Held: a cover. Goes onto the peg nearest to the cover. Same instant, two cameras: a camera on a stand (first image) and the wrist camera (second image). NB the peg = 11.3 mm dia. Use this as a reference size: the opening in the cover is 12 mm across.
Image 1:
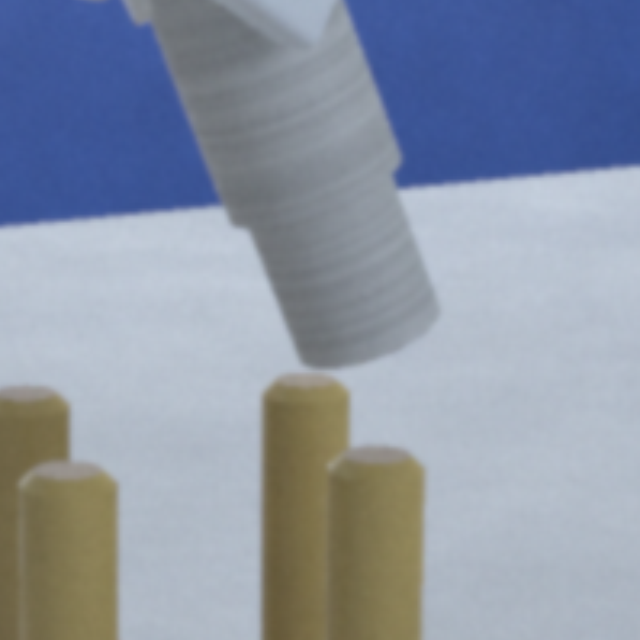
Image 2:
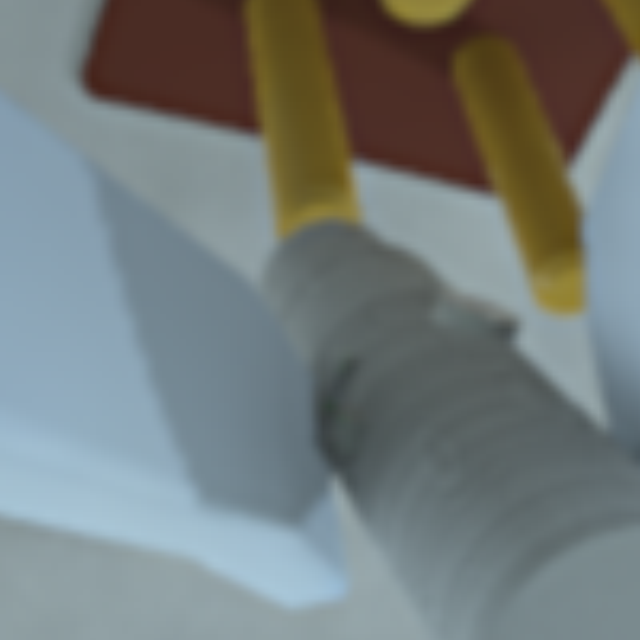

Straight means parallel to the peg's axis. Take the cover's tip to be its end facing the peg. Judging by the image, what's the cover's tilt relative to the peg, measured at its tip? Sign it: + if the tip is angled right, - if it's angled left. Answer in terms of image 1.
20°
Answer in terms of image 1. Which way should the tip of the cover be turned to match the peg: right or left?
Left
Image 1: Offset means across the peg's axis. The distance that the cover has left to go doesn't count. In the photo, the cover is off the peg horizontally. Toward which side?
The left side
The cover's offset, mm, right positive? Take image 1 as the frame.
-0.9 mm
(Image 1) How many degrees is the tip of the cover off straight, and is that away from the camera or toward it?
7°, away from the camera
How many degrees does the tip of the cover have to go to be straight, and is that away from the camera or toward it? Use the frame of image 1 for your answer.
7°, toward the camera
